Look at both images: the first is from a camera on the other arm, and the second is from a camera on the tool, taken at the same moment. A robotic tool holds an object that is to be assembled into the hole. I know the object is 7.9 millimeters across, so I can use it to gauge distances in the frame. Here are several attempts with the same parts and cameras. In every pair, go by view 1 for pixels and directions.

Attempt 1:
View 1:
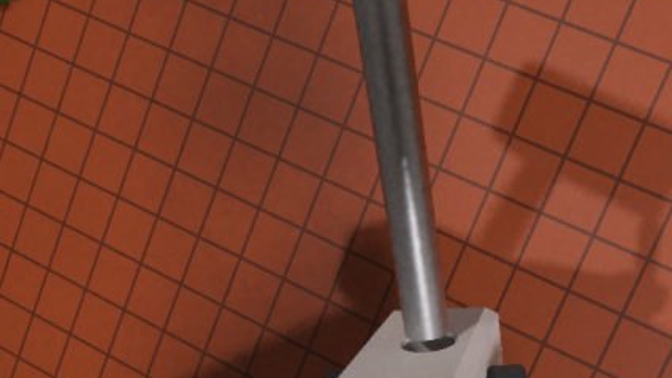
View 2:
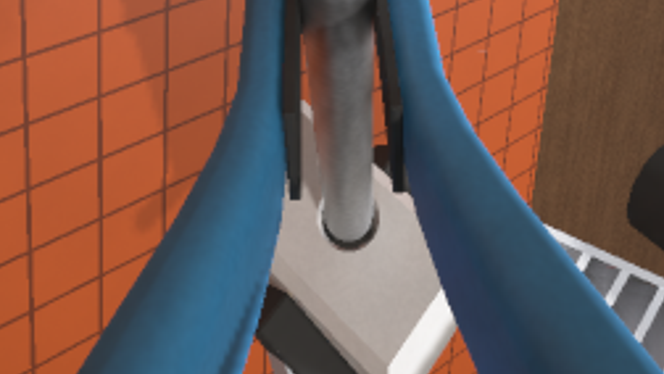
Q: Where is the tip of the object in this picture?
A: (427,332)

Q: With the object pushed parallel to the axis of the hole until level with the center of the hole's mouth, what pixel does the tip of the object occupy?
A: (428,341)

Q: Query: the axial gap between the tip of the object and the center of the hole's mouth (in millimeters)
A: 1.7 mm

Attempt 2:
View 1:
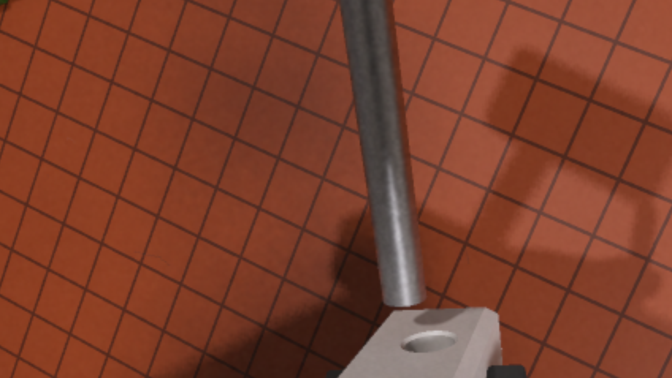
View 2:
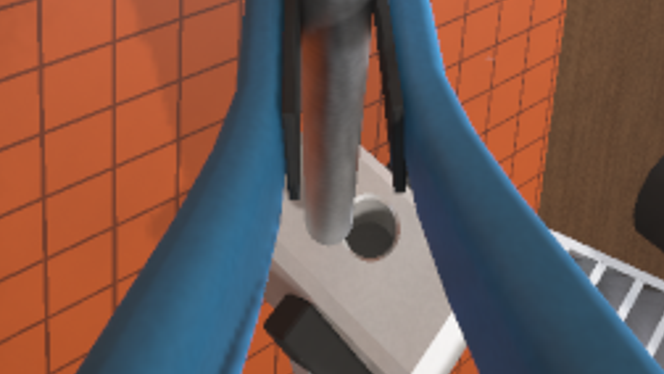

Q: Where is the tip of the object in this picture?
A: (405,298)

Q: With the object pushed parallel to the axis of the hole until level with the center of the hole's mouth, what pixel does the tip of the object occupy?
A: (410,332)

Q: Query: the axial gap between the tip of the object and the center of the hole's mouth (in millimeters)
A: 6.6 mm

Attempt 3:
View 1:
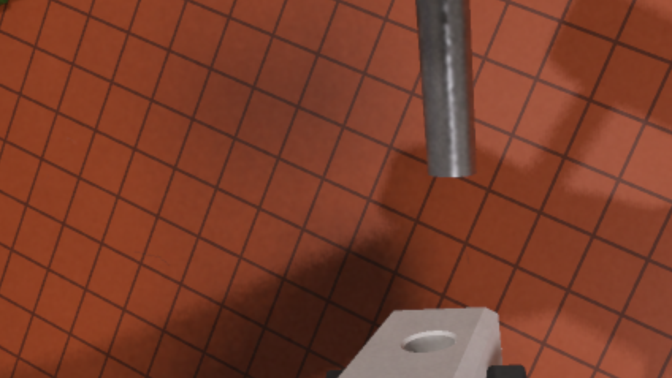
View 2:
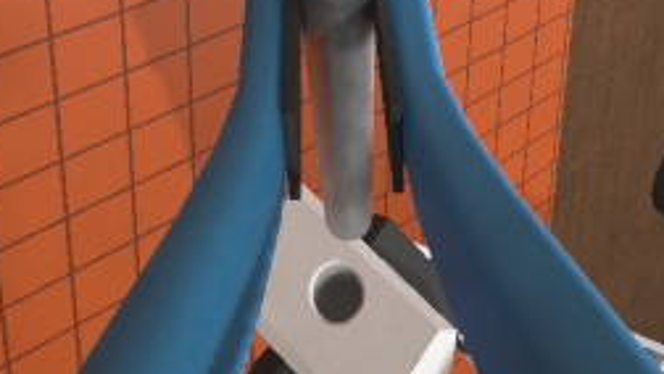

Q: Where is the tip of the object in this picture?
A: (452,173)

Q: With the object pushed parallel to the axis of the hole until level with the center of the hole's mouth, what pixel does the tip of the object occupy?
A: (471,337)

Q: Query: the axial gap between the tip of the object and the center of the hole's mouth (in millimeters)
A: 28.8 mm

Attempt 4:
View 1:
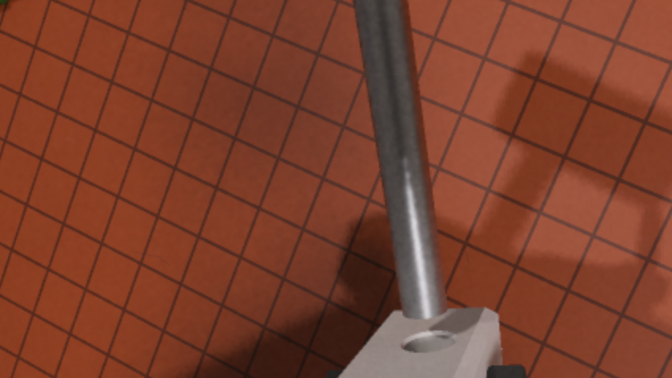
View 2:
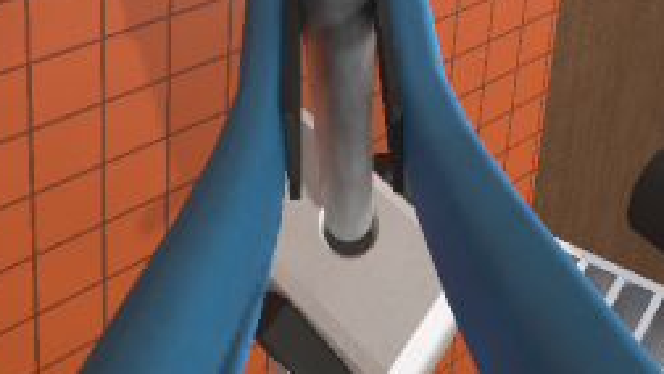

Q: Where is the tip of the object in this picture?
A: (425,311)

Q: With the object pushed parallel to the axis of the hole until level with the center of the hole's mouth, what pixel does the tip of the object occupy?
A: (429,341)

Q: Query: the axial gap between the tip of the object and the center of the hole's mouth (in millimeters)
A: 5.7 mm

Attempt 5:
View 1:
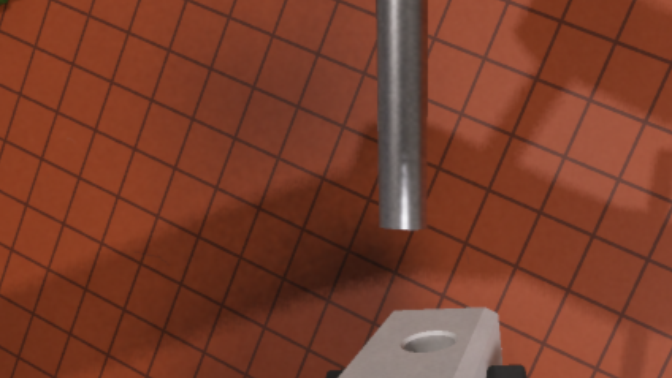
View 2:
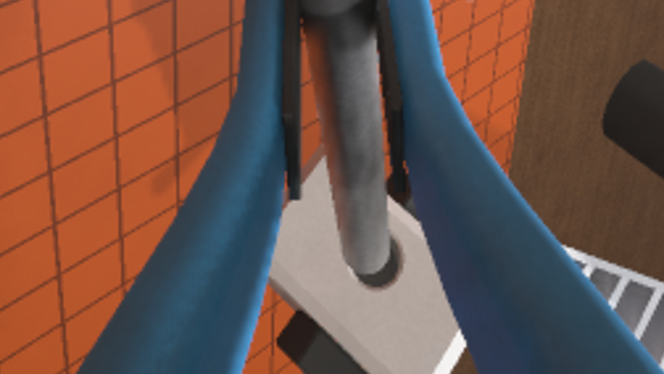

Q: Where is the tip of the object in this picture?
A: (403,227)

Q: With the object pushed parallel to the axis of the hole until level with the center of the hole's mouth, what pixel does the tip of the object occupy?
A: (419,339)

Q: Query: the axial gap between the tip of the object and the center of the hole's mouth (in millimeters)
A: 20.5 mm
